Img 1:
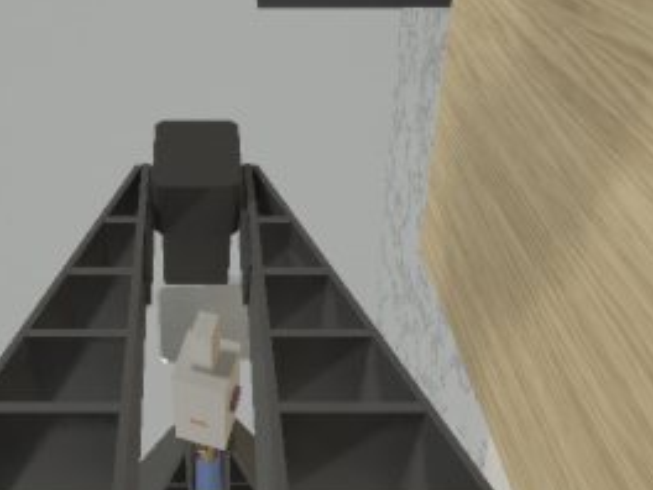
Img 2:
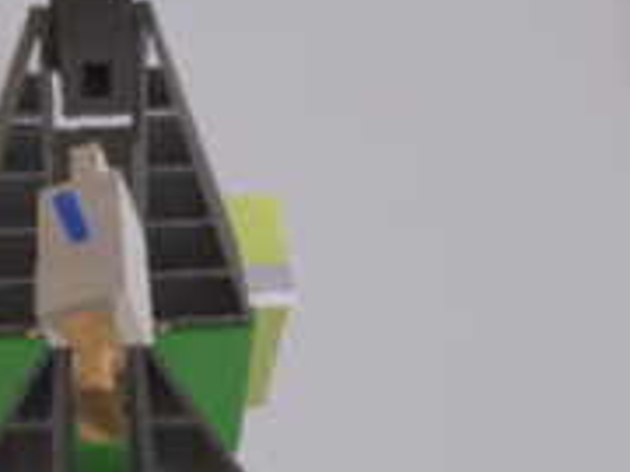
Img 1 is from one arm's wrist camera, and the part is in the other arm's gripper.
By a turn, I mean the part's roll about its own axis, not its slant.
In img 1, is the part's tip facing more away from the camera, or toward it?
toward

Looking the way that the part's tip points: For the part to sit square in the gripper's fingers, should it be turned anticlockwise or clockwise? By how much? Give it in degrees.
18° clockwise
